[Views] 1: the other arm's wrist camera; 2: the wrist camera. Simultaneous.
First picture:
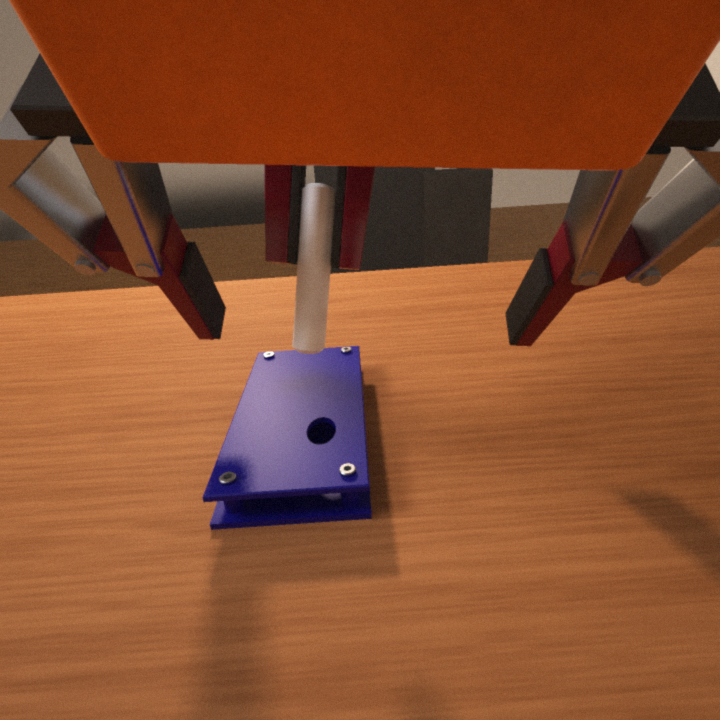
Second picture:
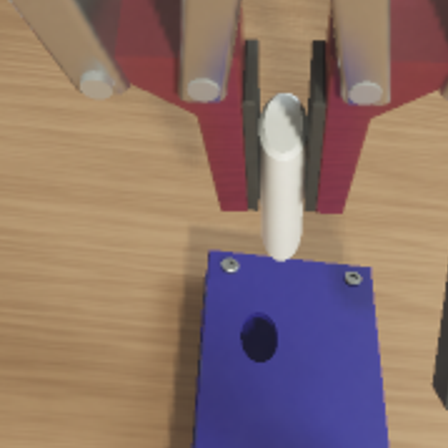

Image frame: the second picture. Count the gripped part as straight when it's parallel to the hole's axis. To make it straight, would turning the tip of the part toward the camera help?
Yes
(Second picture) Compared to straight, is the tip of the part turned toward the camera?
No
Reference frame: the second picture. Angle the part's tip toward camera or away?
toward
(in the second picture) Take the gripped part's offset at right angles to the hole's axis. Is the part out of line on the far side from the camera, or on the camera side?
On the far side from the camera, 6.2 mm.
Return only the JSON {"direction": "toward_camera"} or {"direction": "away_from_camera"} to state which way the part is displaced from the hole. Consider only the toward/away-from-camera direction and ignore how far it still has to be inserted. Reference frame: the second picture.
{"direction": "away_from_camera"}
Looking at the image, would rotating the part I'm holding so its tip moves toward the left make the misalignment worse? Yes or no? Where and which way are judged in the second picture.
No
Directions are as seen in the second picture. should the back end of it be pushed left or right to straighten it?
right
